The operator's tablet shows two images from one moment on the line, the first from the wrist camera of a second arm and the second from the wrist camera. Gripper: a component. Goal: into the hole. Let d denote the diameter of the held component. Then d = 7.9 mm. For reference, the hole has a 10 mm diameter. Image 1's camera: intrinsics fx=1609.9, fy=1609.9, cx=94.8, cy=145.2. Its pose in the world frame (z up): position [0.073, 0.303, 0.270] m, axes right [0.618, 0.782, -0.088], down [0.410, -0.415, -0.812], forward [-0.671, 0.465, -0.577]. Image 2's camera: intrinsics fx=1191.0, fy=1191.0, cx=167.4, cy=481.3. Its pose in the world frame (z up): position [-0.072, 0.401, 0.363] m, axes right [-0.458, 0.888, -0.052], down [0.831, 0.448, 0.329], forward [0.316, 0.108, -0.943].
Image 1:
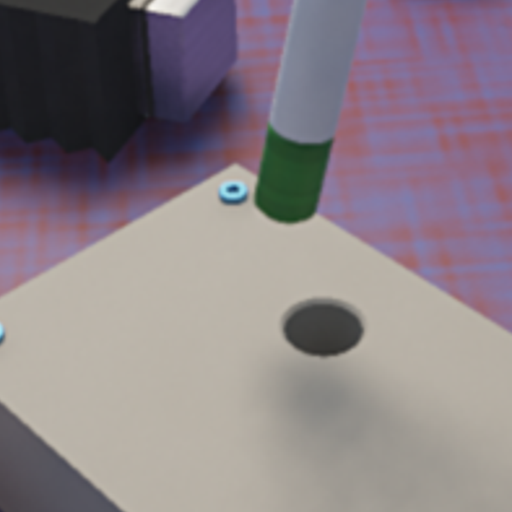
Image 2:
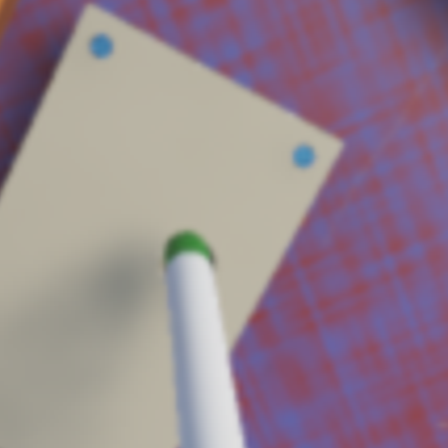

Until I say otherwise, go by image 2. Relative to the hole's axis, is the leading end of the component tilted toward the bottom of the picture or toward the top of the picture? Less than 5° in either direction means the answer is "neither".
Up

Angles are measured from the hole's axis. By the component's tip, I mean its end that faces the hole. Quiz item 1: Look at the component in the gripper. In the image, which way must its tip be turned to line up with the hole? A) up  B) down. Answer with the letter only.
B

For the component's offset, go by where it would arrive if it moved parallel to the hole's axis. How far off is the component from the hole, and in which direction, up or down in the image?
5.0 mm up

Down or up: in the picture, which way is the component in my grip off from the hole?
up

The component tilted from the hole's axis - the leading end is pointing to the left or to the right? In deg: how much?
5° left

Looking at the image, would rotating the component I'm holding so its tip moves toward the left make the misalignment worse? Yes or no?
Yes
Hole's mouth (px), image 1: (323, 326)
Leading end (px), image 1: (283, 209)
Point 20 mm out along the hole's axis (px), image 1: (322, 200)
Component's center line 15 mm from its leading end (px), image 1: (306, 107)
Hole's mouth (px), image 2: (187, 263)
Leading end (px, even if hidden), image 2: (185, 250)
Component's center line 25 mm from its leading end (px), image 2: (192, 301)
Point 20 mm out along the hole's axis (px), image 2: (182, 281)
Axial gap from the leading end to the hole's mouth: 17.2 mm
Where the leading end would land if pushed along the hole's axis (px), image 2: (189, 237)
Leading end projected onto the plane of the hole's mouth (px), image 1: (286, 316)

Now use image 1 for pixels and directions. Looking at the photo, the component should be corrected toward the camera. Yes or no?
Yes

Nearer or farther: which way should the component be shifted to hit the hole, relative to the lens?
Nearer

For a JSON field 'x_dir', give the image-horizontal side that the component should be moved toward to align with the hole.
right

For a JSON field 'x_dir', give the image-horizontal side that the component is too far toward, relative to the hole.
left
